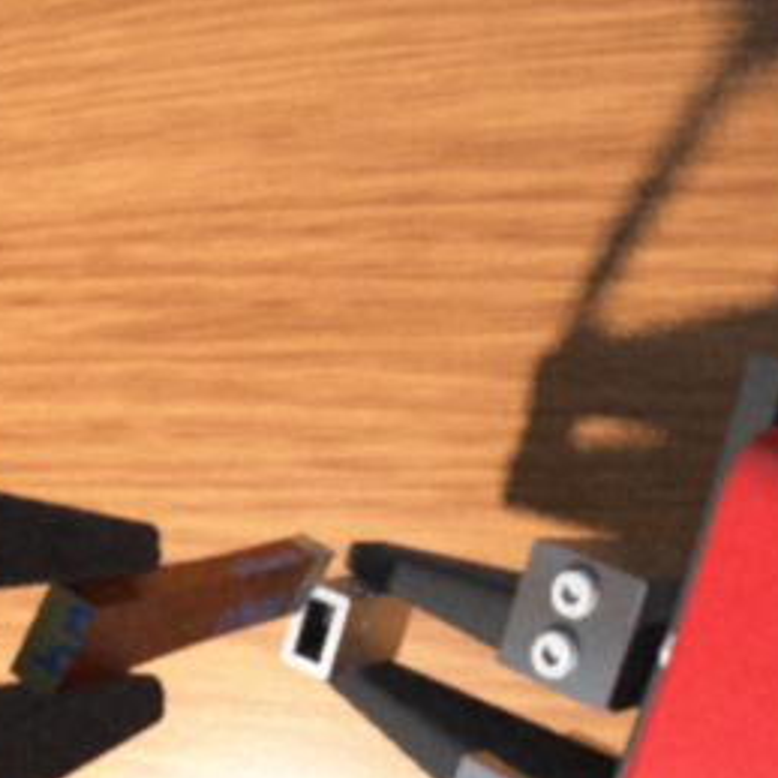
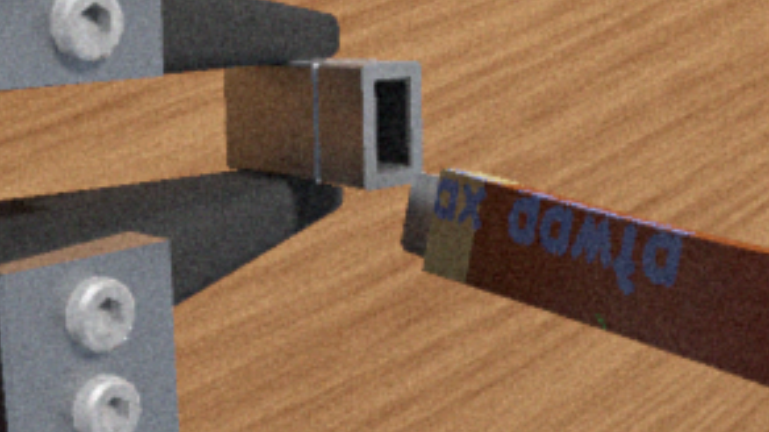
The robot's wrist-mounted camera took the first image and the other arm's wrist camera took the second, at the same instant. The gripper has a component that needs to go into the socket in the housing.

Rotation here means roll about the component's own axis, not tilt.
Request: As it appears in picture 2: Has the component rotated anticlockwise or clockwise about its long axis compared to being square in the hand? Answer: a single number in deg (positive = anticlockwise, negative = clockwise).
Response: -31
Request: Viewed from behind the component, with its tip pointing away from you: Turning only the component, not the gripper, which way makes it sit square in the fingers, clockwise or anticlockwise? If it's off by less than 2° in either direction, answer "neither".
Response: anticlockwise
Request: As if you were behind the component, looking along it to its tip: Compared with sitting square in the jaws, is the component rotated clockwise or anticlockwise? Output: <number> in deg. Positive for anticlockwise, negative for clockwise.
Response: -31
